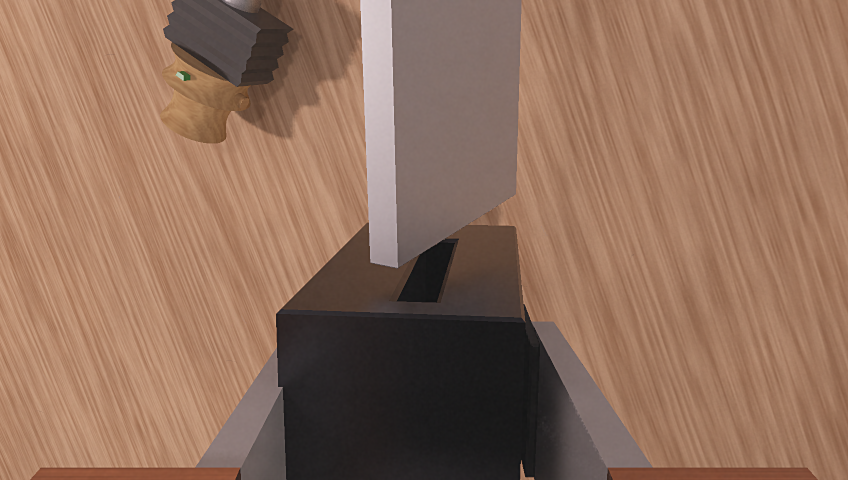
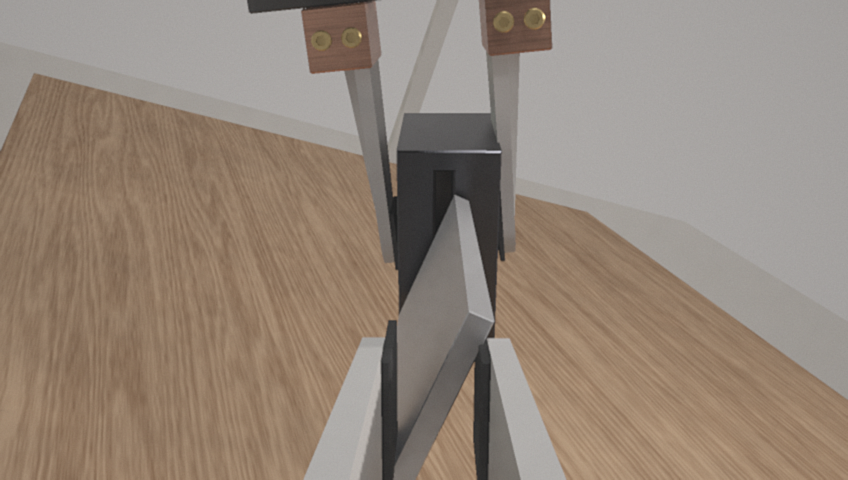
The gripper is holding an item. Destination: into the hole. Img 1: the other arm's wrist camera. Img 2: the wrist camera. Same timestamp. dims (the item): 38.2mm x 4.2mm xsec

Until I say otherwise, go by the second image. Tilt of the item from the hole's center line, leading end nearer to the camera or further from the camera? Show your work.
If it were straight, the item would be seen about 23° from end-on
It's seen about 15° from end-on
Its rear end leans 23 - 15 = 8° nearer to the camera, so its leading end points further from the camera
Answer: further

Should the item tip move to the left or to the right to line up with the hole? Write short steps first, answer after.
Leading end at (433, 259), hole at (443, 238)
Gap along the axis ≈ 5.1 mm
Pushed straight in, it lands at (433, 252)
Its miss has a component of 10.3 px to the left
Scale that way ≈ 3.52 px/mm
Offset = 10.3 / 3.52 = 2.9 mm
Answer: right

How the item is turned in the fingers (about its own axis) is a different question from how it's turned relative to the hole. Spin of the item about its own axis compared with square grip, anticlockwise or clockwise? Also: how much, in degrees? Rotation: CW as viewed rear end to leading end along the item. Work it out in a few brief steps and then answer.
Across its leading end, its midline runs from (426, 256) to (439, 262)
Square in the fingers, that would run from (425, 259) to (440, 259)
So it's rolled about 24° clockwise
Answer: clockwise, 24°

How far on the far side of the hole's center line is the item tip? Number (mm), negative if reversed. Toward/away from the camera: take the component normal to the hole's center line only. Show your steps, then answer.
The second image: leading end at (433, 259), hole at (443, 238)
The first image: leading end at (452, 225), hole at (429, 264)
Let g be the gap along the axis, d the offset away from the second image's camera, and s the offset to the right in the second image
s ≈ -2.9 mm
In the second image it looks 5.9 mm out along the axis: 0.37 g + 0.93 d + 0.02 s = 5.9
In the first image it looks 5.9 mm out along the axis: 0.97 g + 0.22 d + 0.02 s = 5.9
Solving: g = 5.2 mm, d = 4.4 mm
Answer: 4.4

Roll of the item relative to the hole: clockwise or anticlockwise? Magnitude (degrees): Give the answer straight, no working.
clockwise, 24°

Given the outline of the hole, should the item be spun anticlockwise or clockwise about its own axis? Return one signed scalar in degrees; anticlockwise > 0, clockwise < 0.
24
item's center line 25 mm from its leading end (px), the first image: (452, 54)
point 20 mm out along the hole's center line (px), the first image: (431, 126)
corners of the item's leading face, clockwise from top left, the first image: (370, 263), (493, 192), (516, 195), (397, 269)
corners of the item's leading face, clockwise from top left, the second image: (454, 194), (468, 200), (412, 321), (398, 315)
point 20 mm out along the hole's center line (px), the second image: (443, 266)
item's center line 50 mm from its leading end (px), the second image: (431, 318)
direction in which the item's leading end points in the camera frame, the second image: [0.02, -0.23, 0.97]
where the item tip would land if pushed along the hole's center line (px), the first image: (452, 258)
